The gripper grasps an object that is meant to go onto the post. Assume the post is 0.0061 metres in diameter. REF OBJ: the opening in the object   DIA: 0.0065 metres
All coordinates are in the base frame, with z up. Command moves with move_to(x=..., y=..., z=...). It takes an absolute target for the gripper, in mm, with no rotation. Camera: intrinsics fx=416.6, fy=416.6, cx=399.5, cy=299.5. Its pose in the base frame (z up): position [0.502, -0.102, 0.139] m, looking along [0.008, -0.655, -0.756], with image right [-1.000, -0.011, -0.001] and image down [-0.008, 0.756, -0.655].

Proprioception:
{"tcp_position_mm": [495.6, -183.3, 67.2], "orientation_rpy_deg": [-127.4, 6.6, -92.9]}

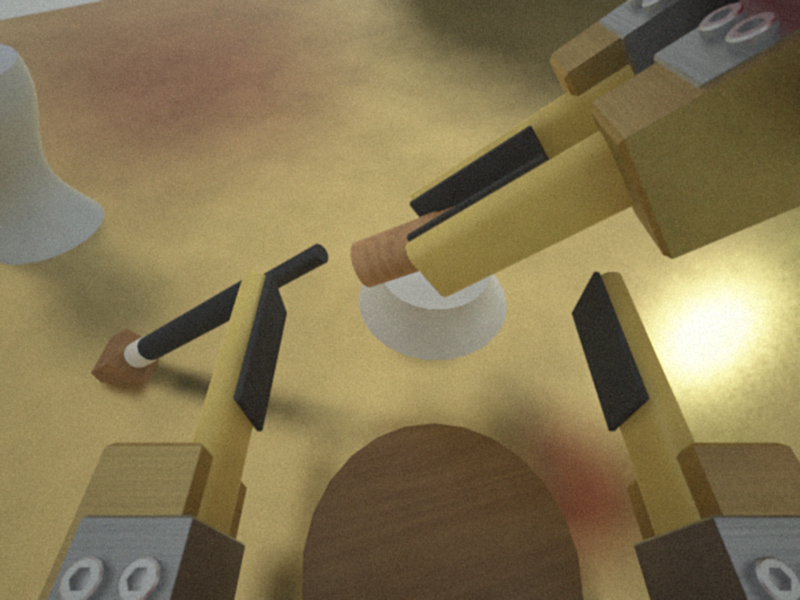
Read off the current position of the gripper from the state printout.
[495.6, -183.3, 67.2]

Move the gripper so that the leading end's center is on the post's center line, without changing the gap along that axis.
move_to(x=499.7, y=-187.0, z=73.2)

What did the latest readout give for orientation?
[-127.4, 6.6, -92.9]

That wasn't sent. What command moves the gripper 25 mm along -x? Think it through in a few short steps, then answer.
Now at [495.6, -183.3, 67.2]
Move by [-25.0, 0.0, 0.0]
x: 495.6 - 25.0 = 470.6
y: -183.3 + 0.0 = -183.3
z: 67.2 + 0.0 = 67.2
Answer: move_to(x=470.6, y=-183.3, z=67.2)
